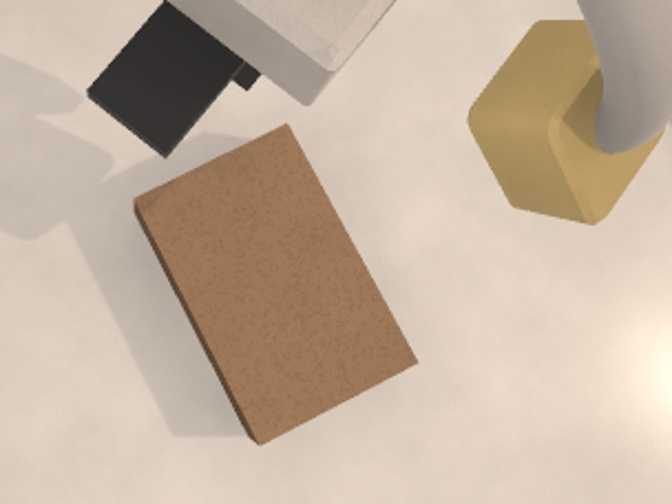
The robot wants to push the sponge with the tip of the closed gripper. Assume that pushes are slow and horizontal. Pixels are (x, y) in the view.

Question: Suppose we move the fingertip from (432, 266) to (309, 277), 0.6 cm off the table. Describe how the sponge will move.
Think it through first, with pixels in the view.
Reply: In the view, it goes mostly left.
The center of mass is at (267, 282).
The push's line passes through the center of mass.
Pushing left, through the center of mass, slides it with almost no turn.
Answer: It slides along with almost no turn.
